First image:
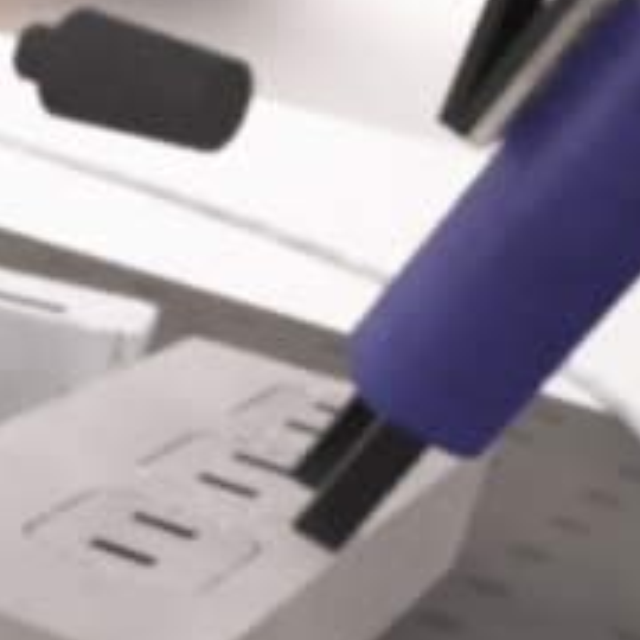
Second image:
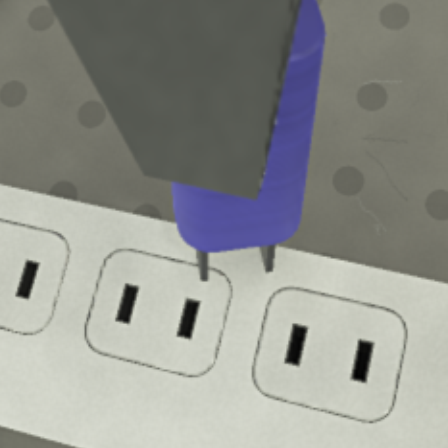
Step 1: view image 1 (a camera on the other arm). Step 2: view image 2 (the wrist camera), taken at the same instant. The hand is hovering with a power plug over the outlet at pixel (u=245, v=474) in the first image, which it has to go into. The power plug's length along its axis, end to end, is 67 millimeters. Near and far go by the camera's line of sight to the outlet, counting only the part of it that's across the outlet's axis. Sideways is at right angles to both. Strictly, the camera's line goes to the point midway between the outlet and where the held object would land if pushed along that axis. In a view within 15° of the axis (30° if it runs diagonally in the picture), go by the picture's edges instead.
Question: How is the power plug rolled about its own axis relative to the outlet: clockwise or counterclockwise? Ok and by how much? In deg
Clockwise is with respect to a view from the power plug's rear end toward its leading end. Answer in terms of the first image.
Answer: 25 deg counterclockwise
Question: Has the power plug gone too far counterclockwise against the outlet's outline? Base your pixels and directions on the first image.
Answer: Yes
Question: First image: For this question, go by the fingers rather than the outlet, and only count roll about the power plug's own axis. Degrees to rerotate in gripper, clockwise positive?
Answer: +25°
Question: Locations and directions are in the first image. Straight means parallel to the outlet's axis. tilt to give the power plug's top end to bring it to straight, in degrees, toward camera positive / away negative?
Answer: -7°
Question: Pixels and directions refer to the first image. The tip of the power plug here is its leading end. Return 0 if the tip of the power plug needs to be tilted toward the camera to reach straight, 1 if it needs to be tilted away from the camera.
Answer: 0
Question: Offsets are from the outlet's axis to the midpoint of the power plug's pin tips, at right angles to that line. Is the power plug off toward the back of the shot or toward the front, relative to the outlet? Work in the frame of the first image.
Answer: Toward the front
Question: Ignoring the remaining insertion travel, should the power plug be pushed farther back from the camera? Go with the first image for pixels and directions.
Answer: Yes.
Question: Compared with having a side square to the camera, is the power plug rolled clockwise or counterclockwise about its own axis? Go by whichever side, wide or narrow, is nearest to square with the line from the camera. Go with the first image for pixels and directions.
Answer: Counterclockwise
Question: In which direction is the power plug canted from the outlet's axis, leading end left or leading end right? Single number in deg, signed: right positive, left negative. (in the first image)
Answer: -21
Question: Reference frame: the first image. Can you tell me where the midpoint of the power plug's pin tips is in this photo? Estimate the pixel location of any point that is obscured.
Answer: (310, 513)
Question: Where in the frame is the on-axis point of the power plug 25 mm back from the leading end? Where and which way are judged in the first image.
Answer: (445, 355)
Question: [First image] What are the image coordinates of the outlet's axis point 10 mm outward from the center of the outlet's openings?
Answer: (266, 402)
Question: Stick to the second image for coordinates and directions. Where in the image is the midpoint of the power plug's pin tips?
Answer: (234, 264)
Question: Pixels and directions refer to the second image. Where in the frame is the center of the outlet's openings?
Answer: (157, 311)
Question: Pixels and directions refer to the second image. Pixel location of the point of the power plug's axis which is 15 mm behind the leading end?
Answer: (235, 221)
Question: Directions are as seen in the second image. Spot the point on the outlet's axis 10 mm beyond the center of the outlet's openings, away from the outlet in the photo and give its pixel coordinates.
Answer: (148, 303)
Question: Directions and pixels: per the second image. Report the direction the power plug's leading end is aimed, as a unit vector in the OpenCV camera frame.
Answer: [0.03, 0.61, 0.79]
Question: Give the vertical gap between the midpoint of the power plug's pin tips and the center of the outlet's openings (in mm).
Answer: 2.2
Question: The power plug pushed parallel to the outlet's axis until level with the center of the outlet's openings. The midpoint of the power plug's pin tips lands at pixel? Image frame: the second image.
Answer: (235, 266)
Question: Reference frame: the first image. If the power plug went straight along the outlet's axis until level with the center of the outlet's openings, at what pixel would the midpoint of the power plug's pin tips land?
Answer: (305, 530)
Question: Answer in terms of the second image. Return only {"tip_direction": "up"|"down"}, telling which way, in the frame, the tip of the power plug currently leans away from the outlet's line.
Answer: {"tip_direction": "down"}
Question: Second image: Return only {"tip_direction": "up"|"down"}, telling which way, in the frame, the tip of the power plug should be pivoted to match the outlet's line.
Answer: {"tip_direction": "up"}
